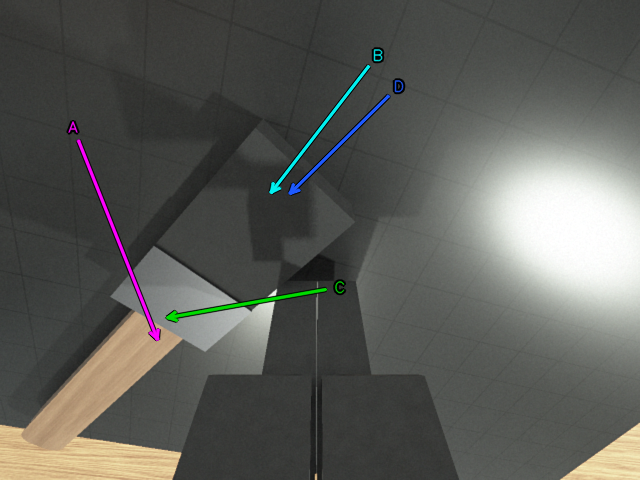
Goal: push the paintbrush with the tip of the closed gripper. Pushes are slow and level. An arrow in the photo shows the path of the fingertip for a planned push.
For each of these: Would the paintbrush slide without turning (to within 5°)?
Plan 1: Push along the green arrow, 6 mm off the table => No
